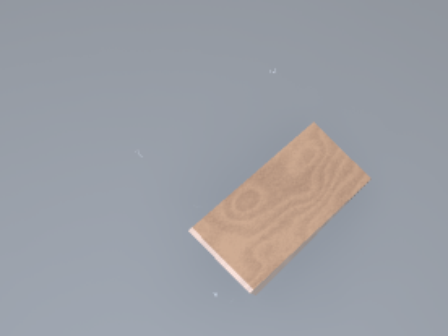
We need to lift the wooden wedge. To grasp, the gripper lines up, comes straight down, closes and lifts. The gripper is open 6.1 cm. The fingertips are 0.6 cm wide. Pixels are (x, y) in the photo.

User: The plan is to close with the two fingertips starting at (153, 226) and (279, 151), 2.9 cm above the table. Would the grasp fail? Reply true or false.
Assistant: true
